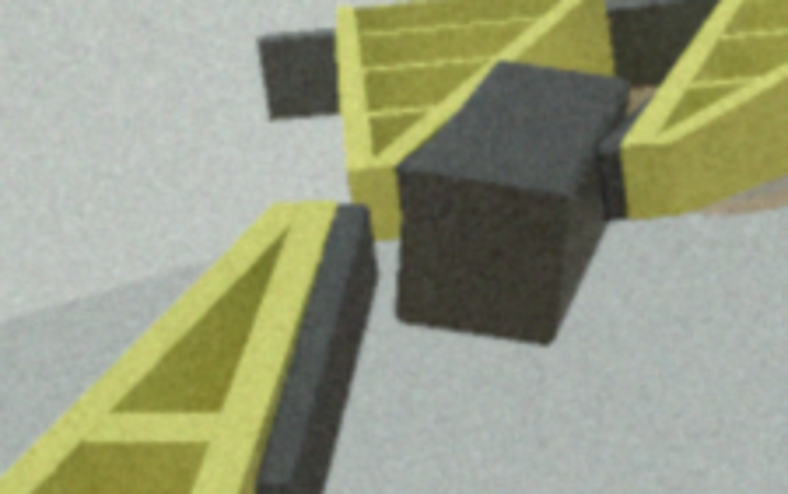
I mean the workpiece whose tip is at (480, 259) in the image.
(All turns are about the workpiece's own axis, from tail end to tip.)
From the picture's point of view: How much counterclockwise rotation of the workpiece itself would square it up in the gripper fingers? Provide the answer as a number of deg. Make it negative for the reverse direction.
14
